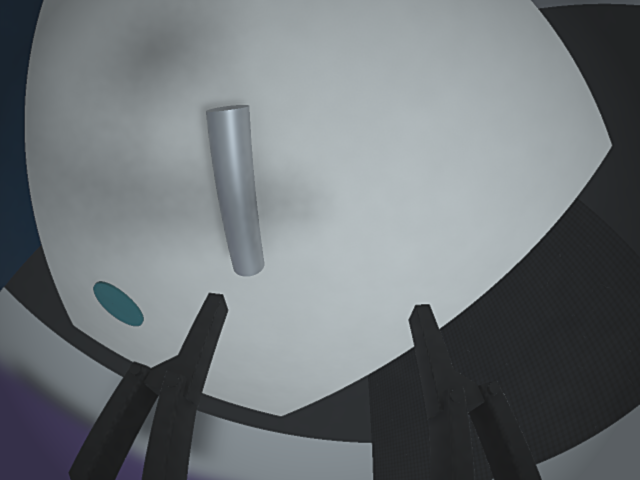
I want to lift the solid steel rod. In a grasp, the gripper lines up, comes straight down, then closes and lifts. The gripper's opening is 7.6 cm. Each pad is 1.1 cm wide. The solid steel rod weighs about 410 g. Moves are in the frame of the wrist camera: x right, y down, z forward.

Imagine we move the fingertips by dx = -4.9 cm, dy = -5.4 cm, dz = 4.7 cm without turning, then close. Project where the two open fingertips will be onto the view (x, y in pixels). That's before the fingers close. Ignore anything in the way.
(182, 196) and (300, 198)

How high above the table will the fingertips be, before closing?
2.0 cm

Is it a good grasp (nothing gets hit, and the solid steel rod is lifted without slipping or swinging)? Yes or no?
No

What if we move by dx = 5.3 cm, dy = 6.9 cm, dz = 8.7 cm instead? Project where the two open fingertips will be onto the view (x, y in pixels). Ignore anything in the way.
(338, 361) and (428, 358)

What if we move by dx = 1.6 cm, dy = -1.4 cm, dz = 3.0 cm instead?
(275, 262) and (421, 269)
